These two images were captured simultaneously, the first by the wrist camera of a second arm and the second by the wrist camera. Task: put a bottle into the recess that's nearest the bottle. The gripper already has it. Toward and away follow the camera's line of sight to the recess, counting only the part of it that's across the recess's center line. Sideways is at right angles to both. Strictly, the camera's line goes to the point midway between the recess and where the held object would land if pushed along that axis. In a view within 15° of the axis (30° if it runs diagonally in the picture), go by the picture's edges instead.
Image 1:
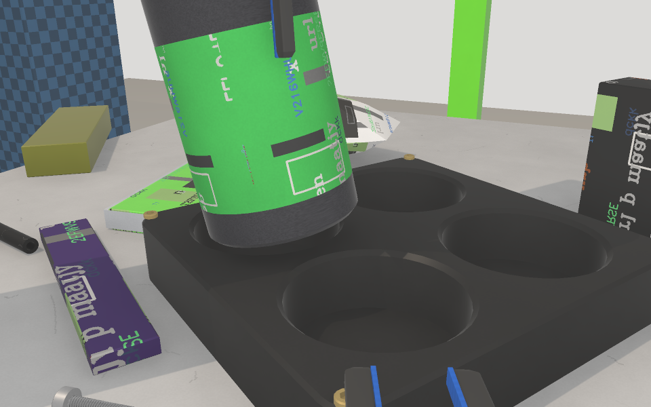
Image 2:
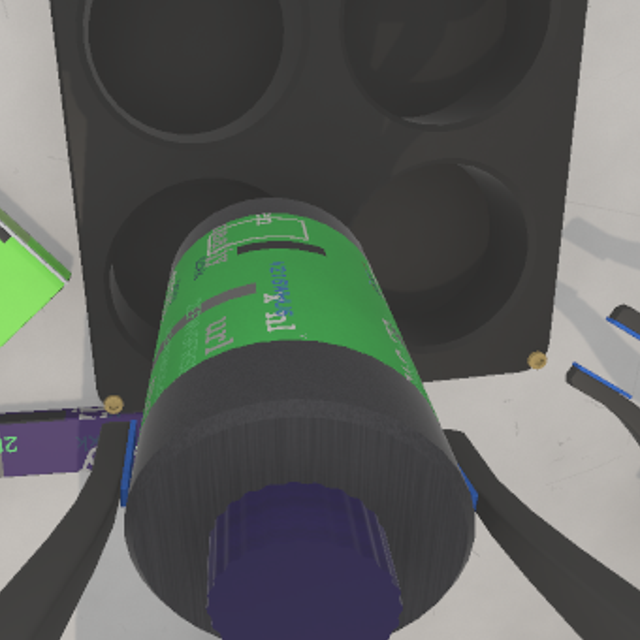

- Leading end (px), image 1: (284, 217)
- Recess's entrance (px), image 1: (267, 221)
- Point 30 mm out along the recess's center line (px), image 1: (264, 157)
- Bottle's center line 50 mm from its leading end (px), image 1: (256, 102)
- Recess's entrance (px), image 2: (209, 281)
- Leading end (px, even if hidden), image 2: (268, 288)
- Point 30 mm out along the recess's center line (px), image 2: (222, 316)
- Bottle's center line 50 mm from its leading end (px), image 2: (278, 384)
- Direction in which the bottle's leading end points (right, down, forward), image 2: [0.06, -0.42, 0.91]
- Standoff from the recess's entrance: 8.1 mm
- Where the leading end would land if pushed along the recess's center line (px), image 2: (263, 280)
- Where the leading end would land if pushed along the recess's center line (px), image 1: (285, 235)

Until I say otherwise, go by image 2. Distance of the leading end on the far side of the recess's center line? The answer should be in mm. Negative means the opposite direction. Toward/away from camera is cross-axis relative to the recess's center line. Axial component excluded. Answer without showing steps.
7.7

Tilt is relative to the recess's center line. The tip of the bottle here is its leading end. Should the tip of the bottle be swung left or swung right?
It should be swung left.

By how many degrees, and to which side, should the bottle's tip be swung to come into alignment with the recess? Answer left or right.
11 degrees, left

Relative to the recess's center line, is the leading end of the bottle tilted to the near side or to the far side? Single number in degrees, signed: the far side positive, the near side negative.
-4

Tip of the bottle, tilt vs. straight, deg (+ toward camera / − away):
4°

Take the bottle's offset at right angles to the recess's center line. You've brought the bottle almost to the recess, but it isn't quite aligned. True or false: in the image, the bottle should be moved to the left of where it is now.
True
